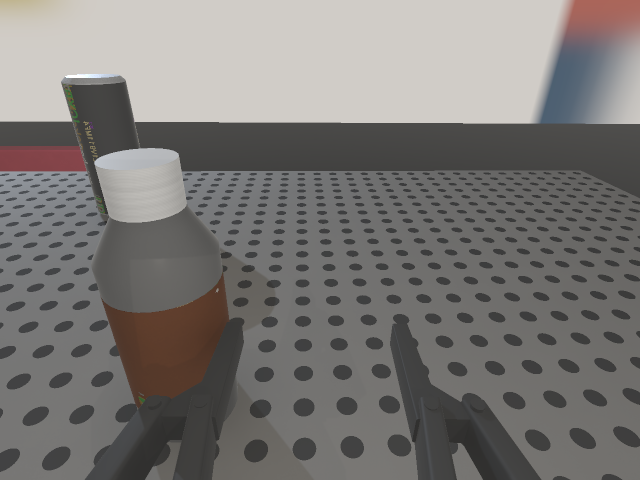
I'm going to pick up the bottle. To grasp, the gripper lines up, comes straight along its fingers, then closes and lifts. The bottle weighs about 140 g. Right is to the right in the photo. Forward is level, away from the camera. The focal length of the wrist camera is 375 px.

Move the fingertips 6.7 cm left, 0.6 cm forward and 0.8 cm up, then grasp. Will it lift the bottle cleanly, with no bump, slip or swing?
Yes

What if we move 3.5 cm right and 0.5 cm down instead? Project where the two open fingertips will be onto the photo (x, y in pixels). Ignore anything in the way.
(322, 342) and (468, 343)

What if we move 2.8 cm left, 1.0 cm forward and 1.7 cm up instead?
(178, 287) and (325, 288)
